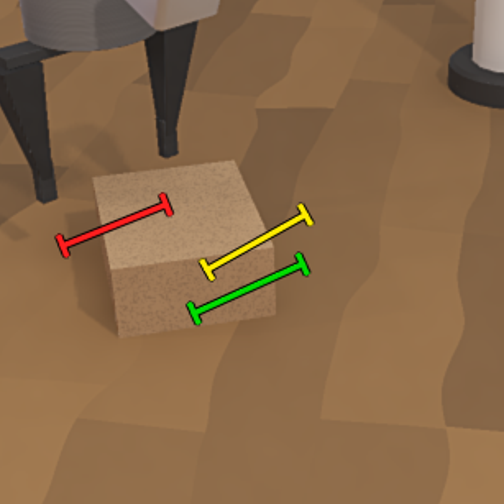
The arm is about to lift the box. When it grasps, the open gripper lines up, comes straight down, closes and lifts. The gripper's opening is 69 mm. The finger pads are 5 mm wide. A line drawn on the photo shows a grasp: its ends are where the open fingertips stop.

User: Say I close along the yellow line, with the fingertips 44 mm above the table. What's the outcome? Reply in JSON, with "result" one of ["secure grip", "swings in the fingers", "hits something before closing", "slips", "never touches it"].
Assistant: {"result": "never touches it"}
